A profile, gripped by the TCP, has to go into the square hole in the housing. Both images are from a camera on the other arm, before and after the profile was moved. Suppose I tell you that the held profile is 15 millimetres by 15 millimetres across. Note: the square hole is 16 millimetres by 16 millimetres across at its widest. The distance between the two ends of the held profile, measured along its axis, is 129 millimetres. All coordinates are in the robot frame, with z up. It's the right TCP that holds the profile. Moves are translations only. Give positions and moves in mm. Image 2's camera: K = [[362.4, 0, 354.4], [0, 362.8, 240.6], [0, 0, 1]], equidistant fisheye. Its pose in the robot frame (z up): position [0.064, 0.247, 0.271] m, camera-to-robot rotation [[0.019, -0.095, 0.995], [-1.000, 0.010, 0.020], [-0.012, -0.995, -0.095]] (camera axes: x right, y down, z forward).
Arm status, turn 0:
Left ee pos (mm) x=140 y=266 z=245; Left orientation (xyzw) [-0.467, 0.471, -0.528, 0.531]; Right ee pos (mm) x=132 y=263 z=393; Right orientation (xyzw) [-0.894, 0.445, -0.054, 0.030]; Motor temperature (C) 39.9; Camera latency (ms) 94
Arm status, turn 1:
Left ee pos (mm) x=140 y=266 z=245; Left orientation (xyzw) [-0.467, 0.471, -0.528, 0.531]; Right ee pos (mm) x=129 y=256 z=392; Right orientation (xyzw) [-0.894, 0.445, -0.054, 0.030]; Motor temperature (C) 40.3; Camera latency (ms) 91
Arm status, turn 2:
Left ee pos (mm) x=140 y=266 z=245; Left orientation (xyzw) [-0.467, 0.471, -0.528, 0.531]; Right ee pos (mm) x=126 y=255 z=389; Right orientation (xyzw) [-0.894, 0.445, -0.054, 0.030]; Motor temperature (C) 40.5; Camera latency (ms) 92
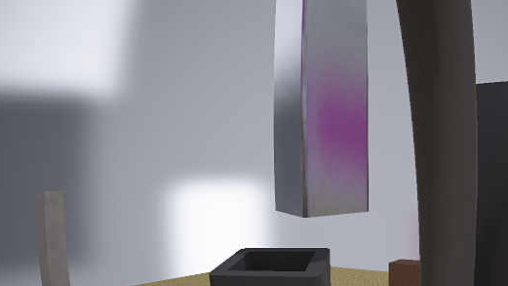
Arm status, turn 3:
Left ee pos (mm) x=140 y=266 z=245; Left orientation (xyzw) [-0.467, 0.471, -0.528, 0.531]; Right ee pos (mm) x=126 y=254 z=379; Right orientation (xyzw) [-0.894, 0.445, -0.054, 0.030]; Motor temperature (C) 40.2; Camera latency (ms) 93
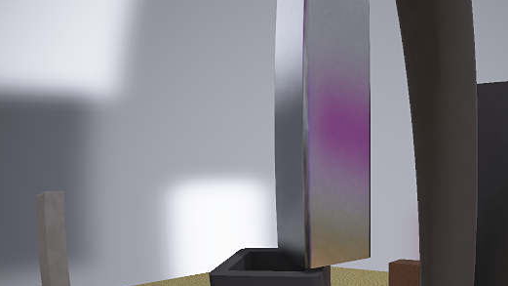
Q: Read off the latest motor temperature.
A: 40.2 C

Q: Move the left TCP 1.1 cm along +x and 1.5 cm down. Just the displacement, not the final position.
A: x=11 y=0 z=-15

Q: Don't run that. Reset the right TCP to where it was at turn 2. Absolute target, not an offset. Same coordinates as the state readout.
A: x=126 y=255 z=389
